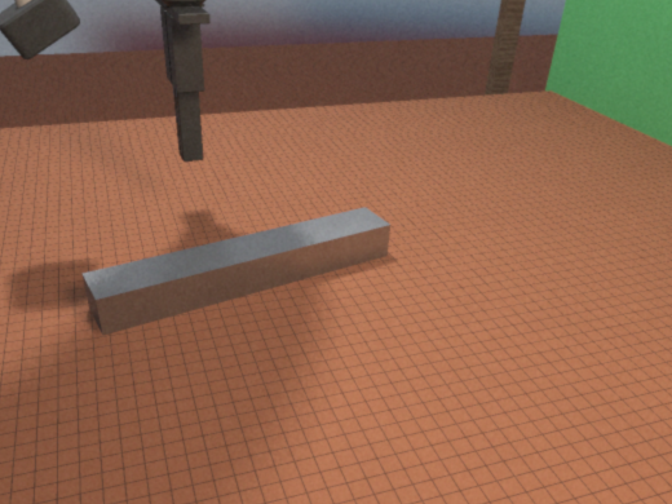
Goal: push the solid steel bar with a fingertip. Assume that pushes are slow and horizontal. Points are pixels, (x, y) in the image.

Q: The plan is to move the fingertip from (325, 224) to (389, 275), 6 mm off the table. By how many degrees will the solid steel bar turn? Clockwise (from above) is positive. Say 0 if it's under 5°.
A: 32
